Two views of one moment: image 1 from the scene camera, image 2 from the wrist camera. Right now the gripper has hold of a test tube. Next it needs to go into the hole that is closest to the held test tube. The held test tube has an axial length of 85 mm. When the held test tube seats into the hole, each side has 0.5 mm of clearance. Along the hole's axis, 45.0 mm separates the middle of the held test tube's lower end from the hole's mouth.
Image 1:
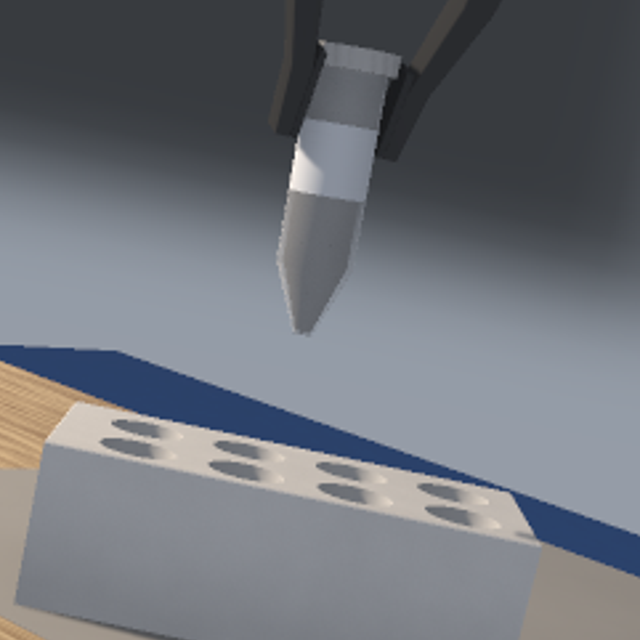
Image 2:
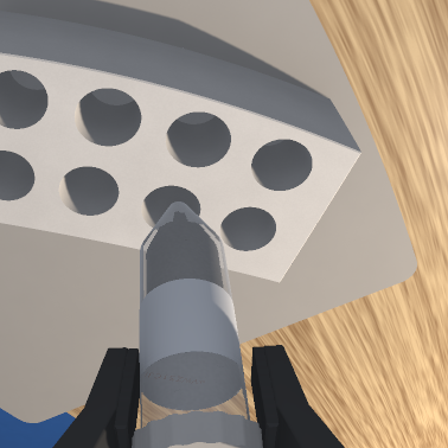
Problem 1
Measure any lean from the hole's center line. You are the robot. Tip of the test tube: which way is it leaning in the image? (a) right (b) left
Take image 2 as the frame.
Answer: b
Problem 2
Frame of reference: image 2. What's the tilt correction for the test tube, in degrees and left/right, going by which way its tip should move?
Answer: 2° right
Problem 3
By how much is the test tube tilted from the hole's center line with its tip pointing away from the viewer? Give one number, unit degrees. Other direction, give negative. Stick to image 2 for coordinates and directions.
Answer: -1
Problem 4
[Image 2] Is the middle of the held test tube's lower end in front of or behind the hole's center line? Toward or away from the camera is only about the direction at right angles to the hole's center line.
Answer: in front
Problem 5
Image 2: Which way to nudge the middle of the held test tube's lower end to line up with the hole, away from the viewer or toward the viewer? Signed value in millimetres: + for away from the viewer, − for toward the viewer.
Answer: +1.0
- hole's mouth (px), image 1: (246, 471)
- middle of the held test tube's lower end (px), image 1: (302, 333)
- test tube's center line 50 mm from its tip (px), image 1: (331, 168)
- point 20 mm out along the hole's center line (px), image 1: (260, 408)
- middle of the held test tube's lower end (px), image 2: (178, 209)
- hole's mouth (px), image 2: (198, 140)
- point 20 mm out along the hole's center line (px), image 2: (201, 167)
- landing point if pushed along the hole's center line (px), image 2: (176, 139)
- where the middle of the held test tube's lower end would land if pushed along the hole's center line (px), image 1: (271, 475)
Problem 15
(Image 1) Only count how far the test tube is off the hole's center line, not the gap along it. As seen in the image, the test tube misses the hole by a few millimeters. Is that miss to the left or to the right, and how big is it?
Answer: To the right, 7.8 mm
